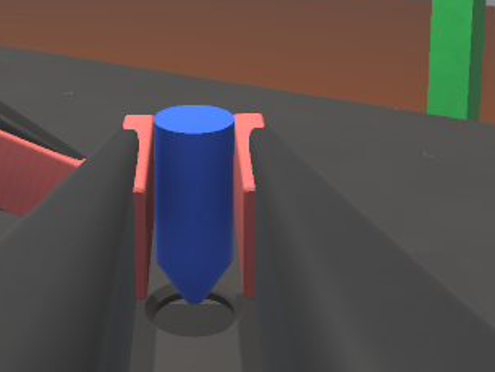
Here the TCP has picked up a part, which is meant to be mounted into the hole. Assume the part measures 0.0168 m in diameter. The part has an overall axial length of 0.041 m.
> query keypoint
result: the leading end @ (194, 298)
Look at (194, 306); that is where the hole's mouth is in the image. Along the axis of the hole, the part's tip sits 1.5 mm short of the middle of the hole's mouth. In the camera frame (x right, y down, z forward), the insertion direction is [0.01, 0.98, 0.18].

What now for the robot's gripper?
It's lined up and straight, so guide it straight in.
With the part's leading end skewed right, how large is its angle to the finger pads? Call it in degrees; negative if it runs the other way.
0
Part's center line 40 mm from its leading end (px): (194, 122)
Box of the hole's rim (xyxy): [153, 284, 235, 331]
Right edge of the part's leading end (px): (204, 298)
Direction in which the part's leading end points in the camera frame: [0.00, 0.98, 0.18]
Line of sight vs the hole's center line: 58 degrees
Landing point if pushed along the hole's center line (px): (194, 305)
